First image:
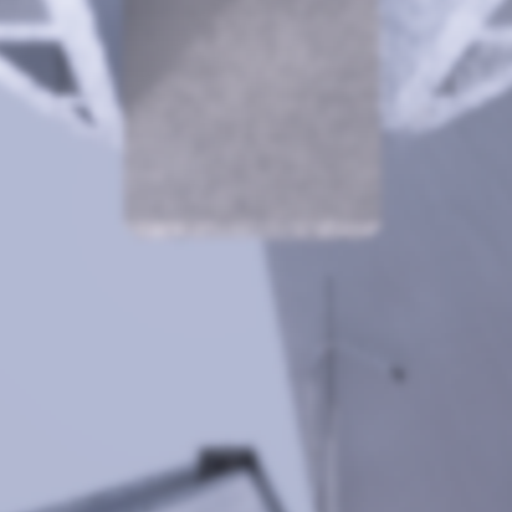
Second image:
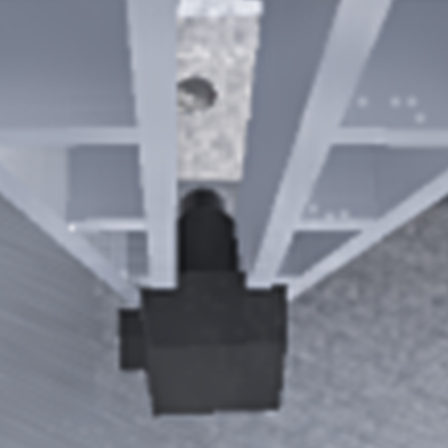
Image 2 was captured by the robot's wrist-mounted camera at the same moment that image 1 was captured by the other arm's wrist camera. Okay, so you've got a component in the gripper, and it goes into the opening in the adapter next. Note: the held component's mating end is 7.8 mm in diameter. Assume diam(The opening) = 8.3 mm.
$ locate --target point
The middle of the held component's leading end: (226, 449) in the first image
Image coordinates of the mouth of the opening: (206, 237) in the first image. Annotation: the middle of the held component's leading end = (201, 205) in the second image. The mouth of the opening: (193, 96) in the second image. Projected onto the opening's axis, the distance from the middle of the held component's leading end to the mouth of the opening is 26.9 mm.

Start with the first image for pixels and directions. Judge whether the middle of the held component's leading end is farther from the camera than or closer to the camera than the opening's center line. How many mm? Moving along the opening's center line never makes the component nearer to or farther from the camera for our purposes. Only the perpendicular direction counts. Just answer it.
0.9 mm farther
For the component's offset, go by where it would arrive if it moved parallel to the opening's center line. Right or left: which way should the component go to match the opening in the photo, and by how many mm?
Left, 2.6 mm
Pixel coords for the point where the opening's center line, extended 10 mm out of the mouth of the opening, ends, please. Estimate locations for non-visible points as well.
(206, 317)
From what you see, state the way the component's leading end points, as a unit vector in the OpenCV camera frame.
[0.00, -1.00, 0.00]
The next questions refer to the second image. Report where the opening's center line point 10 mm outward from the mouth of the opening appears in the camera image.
(198, 129)
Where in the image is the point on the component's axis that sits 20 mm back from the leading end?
(210, 293)
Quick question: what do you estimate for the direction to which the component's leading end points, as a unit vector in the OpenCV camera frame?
[-0.06, -0.76, 0.65]
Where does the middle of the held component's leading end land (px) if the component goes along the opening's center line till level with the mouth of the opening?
(187, 107)
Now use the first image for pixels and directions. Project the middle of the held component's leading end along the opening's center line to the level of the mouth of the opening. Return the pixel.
(227, 237)
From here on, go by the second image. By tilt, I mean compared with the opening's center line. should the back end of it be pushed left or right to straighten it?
right
